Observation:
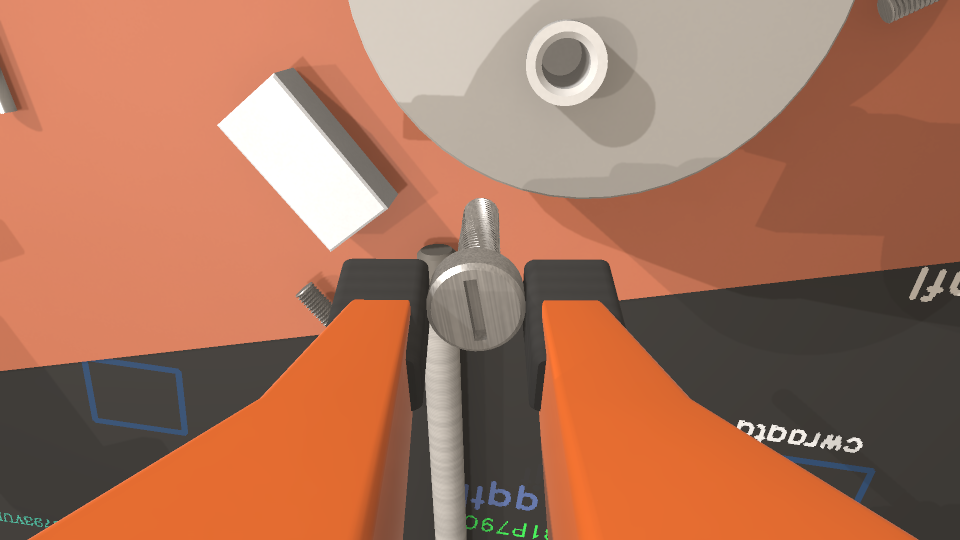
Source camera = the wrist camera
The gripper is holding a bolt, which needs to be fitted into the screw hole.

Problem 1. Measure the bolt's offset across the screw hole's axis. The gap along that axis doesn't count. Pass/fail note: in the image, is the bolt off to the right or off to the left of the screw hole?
Off to the left

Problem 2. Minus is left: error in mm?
-12.8 mm

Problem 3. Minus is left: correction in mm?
12.8 mm

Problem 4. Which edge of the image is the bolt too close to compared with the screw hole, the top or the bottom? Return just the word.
bottom

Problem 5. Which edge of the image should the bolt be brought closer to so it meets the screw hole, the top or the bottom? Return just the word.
top

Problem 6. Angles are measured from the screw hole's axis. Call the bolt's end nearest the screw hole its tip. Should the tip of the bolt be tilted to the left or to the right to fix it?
The tip should be tilted to the right.

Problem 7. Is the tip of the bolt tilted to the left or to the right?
The tip is tilted to the left.

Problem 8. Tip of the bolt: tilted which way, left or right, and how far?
3° to the left
